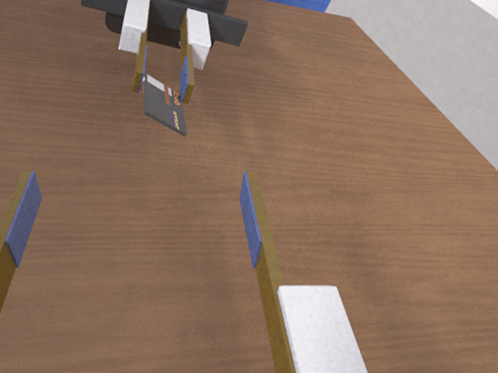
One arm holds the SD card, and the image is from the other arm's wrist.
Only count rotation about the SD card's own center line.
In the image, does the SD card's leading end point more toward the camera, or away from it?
toward

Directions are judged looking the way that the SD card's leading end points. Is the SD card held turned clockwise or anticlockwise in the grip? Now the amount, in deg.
anticlockwise, 23°

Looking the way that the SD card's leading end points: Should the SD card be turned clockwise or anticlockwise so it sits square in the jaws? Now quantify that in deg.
clockwise, 23°
